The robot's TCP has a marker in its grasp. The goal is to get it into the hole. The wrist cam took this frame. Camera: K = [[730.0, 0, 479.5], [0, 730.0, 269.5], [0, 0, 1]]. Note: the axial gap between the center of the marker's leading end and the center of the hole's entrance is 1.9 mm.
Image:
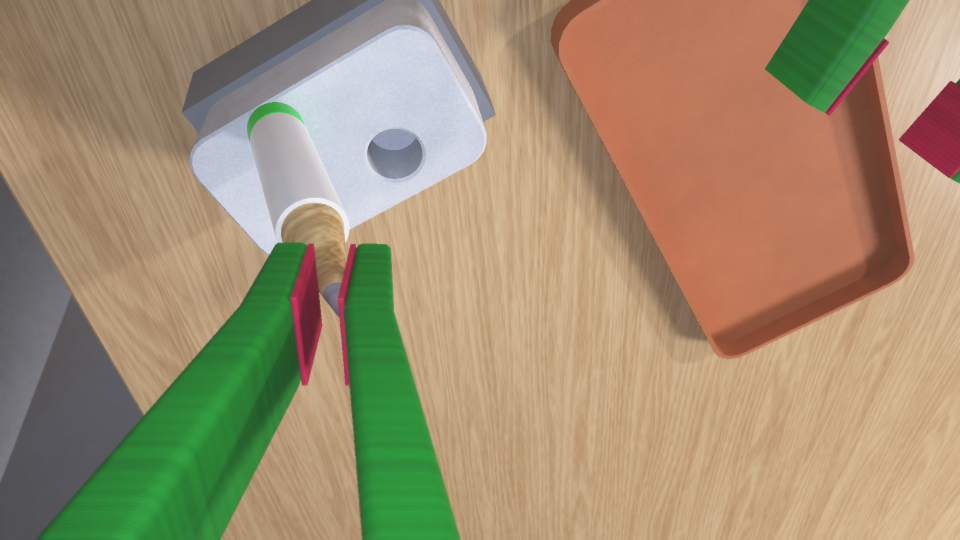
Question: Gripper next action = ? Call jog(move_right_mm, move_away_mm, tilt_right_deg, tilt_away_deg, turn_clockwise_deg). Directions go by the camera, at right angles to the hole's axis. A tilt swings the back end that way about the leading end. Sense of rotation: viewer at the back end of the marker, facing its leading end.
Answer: jog(36.3, 5.9, -13, 5, 0)
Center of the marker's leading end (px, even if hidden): [275, 128]
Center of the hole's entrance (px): [395, 155]
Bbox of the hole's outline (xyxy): [367, 130, 422, 180]
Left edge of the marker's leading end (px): [250, 127]
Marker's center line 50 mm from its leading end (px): [301, 200]
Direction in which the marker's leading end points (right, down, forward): [-0.35, -0.51, 0.79]
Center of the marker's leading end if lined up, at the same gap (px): [395, 158]
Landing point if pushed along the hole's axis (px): [276, 125]
